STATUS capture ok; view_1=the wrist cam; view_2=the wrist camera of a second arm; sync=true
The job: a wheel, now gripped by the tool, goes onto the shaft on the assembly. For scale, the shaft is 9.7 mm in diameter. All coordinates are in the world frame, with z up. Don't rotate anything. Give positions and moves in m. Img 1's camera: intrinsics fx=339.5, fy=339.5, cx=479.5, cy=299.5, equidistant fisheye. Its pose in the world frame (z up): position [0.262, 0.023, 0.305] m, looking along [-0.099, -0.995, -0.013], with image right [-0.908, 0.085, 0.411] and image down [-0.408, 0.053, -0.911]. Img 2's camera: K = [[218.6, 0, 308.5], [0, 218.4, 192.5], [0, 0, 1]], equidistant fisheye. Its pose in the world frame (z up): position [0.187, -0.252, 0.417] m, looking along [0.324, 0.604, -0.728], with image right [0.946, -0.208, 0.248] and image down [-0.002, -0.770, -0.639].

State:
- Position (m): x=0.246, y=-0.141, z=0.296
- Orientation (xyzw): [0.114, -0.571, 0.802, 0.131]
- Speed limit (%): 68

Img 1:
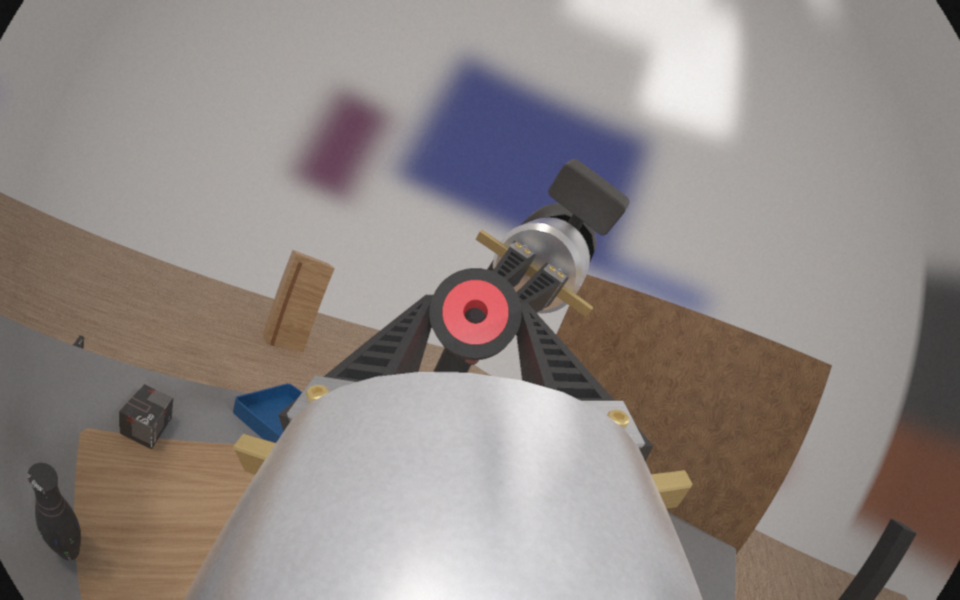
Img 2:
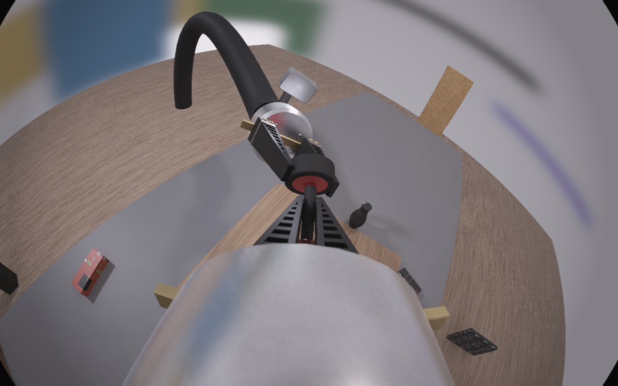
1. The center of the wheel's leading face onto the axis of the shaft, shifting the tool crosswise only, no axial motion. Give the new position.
x=0.246, y=-0.142, z=0.299
